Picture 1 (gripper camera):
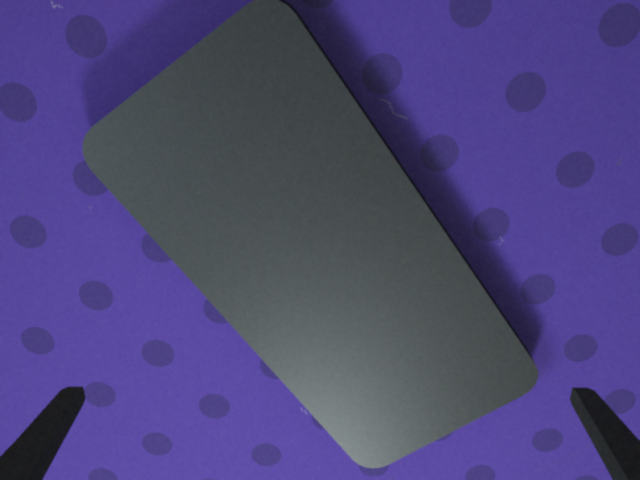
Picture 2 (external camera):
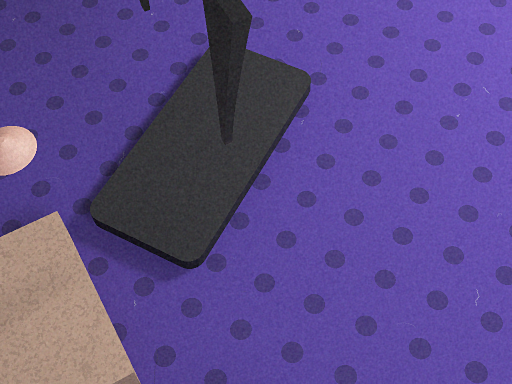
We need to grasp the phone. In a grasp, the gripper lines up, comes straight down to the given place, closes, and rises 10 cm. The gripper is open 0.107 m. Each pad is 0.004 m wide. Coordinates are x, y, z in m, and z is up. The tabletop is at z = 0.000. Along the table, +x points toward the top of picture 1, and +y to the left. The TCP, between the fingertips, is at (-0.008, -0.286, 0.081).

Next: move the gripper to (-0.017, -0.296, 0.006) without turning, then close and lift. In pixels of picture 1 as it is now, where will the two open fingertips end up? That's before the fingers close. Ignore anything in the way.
(198, 272) and (514, 272)

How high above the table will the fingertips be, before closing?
0.006 m

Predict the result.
A finger hits the phone on the way in.

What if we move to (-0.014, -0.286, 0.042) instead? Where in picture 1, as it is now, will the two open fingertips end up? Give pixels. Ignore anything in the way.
(137, 320) and (516, 321)

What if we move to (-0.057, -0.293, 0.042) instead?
(178, 438) and (522, 439)

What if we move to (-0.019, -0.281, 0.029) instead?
(135, 312) and (485, 312)

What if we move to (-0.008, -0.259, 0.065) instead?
(0, 350) and (438, 351)

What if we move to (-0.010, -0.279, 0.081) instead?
(54, 397) and (538, 398)
